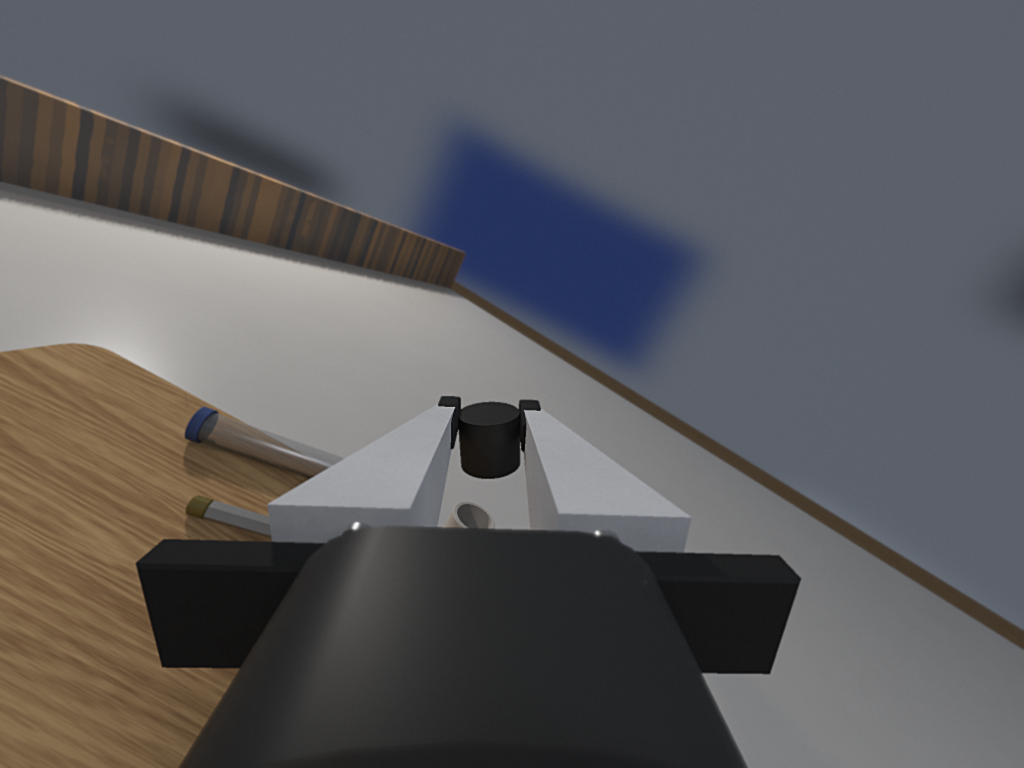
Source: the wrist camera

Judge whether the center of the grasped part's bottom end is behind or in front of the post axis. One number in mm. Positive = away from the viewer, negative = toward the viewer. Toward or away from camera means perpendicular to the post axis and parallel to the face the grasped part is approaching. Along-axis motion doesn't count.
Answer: -4.2

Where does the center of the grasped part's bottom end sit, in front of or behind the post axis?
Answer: In front

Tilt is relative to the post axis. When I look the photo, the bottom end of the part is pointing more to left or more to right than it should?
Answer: right

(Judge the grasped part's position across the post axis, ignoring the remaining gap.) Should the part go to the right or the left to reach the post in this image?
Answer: The right

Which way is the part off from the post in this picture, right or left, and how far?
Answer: Left, 4.0 mm
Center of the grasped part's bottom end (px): (490, 463)
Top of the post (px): (474, 517)
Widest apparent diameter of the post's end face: 46 px
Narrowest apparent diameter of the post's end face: 28 px
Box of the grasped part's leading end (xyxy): [460, 449, 520, 479]
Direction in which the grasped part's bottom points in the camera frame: [0.02, 0.95, 0.31]
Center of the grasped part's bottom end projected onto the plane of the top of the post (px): (461, 518)
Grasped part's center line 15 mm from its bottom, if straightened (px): (510, 427)
